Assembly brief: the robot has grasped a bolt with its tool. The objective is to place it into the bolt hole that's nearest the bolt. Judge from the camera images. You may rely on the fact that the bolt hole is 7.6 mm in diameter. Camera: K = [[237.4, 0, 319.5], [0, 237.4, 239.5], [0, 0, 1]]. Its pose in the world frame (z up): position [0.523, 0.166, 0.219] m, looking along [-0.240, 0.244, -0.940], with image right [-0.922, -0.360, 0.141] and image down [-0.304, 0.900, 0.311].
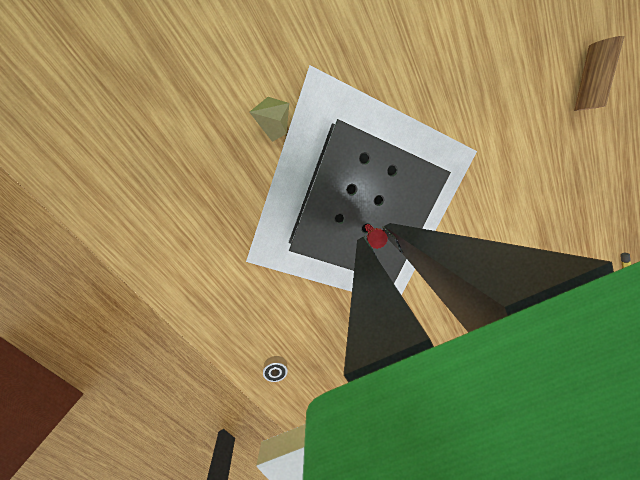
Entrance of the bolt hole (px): (366, 228)
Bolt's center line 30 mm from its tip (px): (376, 237)
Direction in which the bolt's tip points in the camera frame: [0.00, -0.30, 0.95]
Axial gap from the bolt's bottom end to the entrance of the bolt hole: 5 mm
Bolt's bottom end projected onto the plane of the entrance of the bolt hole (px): (366, 225)
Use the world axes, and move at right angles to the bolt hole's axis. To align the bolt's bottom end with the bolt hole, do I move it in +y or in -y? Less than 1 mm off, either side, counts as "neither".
+y
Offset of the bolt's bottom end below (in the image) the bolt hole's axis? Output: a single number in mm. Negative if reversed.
-2
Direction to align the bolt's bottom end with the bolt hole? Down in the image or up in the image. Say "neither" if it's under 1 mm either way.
Down
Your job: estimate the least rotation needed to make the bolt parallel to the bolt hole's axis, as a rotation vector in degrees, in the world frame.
[2, -8, 0]
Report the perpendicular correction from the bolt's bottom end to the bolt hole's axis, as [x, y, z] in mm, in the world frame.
[-1.1, 2.1, 0.0]
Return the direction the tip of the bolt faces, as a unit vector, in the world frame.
[-0.14, -0.04, -0.99]
